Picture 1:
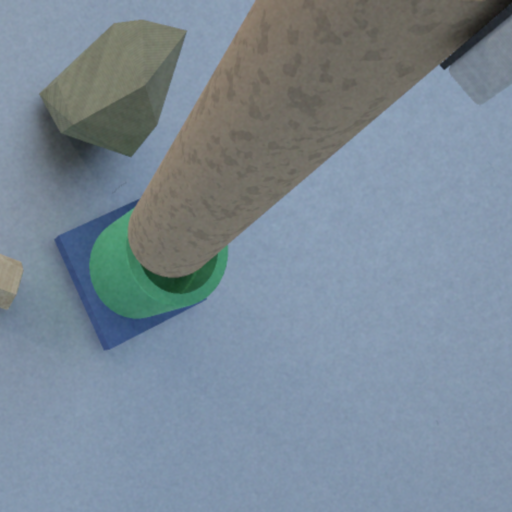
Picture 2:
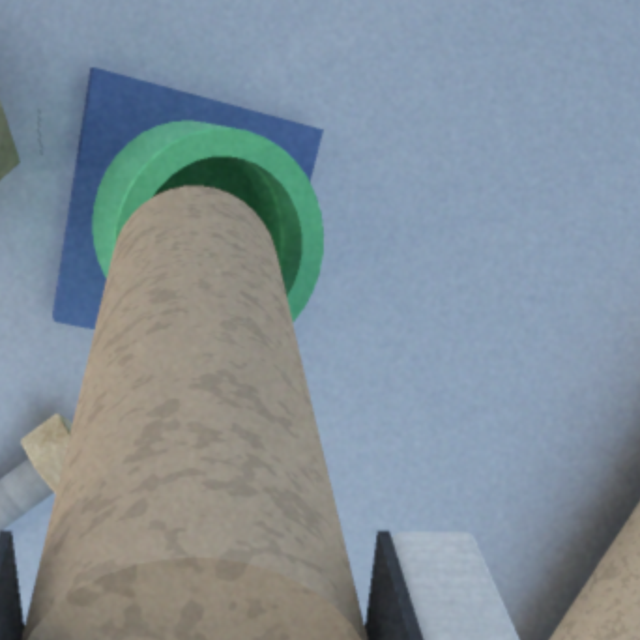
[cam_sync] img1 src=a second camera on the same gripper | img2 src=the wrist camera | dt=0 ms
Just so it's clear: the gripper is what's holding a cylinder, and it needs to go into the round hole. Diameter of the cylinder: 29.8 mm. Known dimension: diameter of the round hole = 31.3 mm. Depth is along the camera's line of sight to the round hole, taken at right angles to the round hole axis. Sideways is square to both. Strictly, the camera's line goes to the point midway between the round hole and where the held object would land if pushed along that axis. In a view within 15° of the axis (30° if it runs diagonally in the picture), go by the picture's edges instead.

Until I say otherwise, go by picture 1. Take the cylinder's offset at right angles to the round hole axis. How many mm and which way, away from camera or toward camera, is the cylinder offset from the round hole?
4.3 mm toward the camera.
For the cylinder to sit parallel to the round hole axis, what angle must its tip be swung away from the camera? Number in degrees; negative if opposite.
-9
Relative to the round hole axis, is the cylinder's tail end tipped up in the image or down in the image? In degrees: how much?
10° up
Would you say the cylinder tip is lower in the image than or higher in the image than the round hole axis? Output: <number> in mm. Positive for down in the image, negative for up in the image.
-5.6
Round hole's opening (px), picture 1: [178, 248]
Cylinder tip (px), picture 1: [172, 232]
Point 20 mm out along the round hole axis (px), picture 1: [211, 232]
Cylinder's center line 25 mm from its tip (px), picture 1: [198, 201]
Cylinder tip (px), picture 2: [194, 276]
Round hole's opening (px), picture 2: [220, 251]
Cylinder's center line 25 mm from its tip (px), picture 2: [194, 323]
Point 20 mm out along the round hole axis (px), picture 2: [247, 269]
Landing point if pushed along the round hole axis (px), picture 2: [186, 269]
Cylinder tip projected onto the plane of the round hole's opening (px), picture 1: [161, 238]
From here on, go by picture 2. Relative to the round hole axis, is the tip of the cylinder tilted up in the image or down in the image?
Up
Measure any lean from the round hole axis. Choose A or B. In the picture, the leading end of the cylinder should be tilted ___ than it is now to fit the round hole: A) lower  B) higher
A
